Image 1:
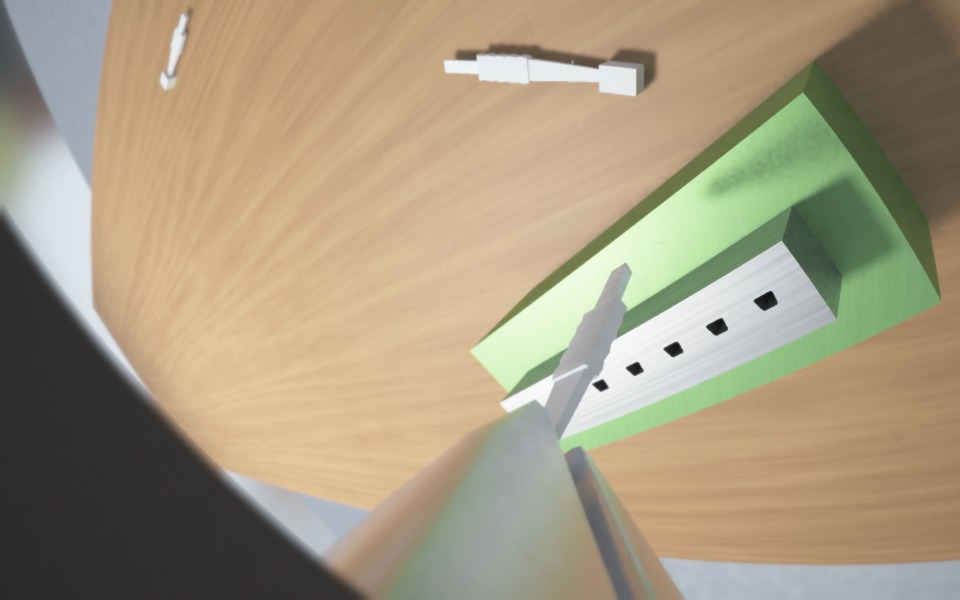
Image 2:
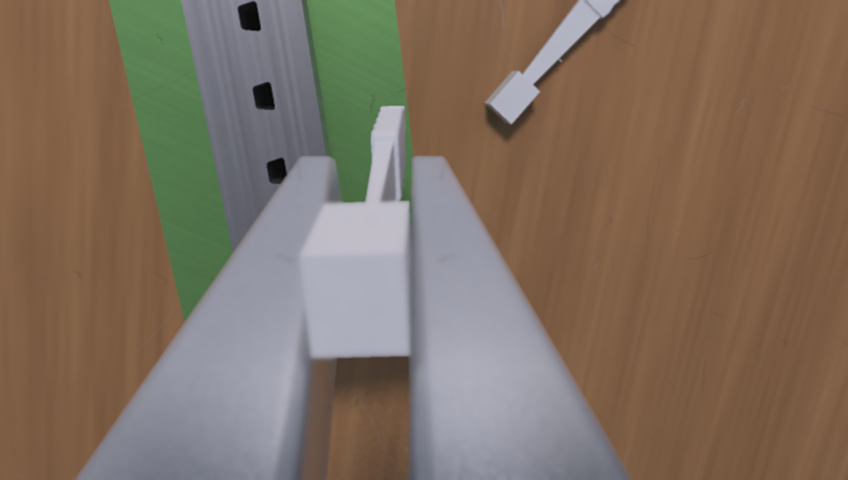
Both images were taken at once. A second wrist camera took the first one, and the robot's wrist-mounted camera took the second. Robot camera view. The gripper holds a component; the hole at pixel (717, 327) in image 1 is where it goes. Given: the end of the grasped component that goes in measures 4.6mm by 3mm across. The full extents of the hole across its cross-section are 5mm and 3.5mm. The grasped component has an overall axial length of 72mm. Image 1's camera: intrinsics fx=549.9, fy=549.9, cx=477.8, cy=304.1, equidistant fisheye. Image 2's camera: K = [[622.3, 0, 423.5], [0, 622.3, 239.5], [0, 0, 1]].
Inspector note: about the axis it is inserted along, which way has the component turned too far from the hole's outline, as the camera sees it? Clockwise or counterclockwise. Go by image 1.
clockwise
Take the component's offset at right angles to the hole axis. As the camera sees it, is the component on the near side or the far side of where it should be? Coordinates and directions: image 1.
the near side
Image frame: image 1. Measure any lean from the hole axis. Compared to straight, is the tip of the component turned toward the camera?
No
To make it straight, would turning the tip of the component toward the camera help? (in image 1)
Yes
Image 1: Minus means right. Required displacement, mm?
-24.0 mm
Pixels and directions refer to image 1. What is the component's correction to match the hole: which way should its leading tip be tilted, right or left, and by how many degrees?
Right, 9 degrees
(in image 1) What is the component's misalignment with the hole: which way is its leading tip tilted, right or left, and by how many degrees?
Left, 9 degrees
